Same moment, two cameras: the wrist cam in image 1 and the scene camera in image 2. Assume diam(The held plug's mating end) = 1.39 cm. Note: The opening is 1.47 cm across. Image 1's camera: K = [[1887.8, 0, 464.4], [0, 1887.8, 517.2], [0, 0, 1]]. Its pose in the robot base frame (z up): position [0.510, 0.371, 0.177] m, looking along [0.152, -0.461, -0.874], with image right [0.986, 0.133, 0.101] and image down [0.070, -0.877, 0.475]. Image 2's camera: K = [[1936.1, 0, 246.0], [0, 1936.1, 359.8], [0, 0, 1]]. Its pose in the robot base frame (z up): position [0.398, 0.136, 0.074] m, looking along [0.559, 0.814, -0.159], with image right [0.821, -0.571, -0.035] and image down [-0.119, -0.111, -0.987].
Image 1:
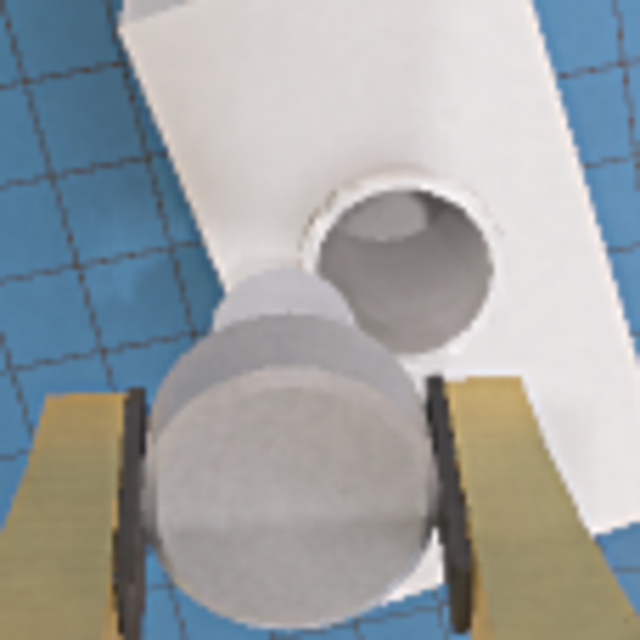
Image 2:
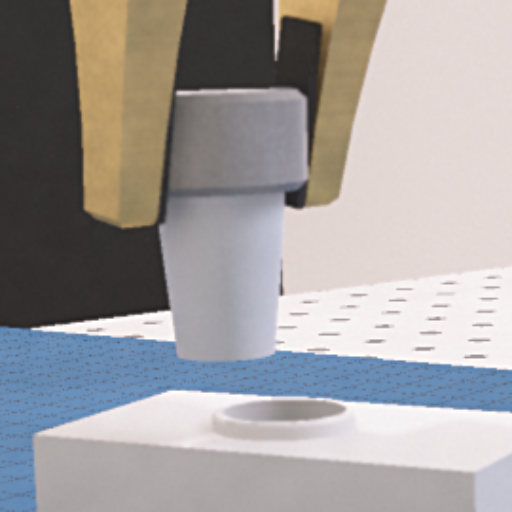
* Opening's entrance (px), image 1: (404, 274)
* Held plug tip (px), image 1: (284, 334)
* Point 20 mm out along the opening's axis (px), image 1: (424, 373)
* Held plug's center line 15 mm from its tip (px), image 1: (287, 416)
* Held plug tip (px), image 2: (226, 353)
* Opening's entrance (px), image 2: (284, 410)
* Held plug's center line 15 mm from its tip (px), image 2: (221, 219)
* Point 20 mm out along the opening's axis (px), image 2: (278, 239)
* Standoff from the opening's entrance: 8.2 mm
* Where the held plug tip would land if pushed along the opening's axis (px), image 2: (228, 424)
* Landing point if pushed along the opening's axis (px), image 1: (282, 295)
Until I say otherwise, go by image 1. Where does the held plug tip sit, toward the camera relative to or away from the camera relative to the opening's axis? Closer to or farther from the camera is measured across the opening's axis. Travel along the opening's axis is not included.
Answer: Away
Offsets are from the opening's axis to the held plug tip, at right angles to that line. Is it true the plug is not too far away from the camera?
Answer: No
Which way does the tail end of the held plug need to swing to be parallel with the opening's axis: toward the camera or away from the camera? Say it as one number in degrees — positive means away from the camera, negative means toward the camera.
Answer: 0
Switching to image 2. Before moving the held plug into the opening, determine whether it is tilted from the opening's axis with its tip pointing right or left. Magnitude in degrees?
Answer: 0 degrees
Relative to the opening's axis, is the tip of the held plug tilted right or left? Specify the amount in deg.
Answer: 0 degrees
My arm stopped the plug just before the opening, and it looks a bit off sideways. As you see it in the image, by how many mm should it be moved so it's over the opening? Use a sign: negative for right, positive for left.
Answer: -6.4 mm
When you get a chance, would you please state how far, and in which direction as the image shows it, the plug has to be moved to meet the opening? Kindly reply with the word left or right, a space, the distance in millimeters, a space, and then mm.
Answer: right 6.4 mm
